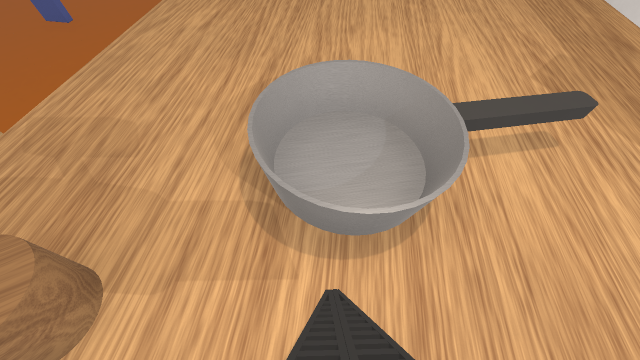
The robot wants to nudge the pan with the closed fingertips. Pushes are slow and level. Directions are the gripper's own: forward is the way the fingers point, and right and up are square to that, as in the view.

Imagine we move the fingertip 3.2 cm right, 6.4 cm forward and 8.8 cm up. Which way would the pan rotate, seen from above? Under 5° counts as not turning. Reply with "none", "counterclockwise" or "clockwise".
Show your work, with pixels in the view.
The push goes from (332, 294) to (366, 139).
In the view, it goes mostly up.
The center of mass is at (360, 148). Projected to the push's height, it's at (366, 121).
The push's line passes through the center of mass.
Pushing up, through the center of mass, slides it with almost no turn.
Answer: none

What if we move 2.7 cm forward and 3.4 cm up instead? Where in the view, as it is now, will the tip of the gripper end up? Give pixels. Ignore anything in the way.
(328, 219)

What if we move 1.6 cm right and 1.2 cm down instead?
(363, 316)
